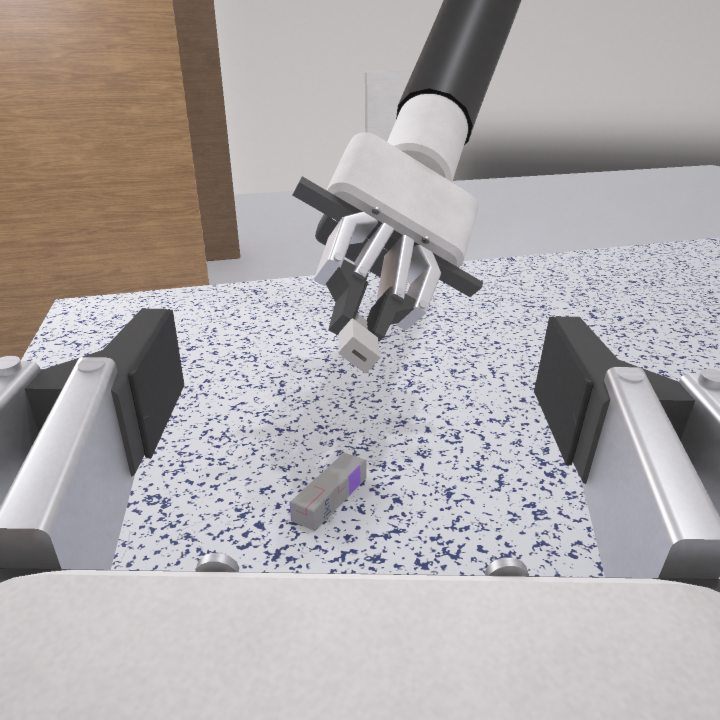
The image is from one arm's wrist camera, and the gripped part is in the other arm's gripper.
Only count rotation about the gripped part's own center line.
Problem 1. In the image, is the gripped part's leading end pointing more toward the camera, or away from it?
Toward
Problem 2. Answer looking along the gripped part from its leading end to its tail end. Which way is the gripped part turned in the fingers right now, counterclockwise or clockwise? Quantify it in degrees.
Clockwise, 10 degrees
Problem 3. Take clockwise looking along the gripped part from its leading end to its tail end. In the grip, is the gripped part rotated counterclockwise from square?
No
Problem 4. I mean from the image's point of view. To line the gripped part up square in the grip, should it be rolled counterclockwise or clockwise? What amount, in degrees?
Counterclockwise, 10 degrees
